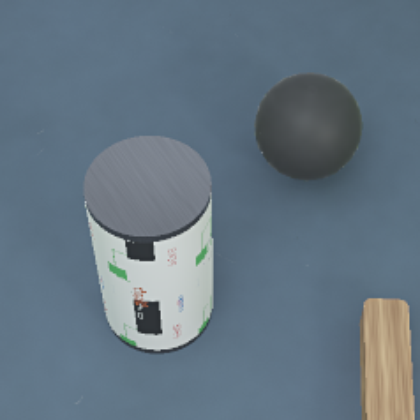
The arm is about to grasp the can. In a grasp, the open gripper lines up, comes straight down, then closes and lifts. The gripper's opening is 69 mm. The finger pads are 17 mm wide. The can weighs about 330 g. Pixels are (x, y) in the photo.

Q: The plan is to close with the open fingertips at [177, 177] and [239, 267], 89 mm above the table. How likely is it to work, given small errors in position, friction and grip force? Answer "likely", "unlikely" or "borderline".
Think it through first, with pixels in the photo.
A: Way in: a finger hits the can at [161, 143].
Answer: unlikely
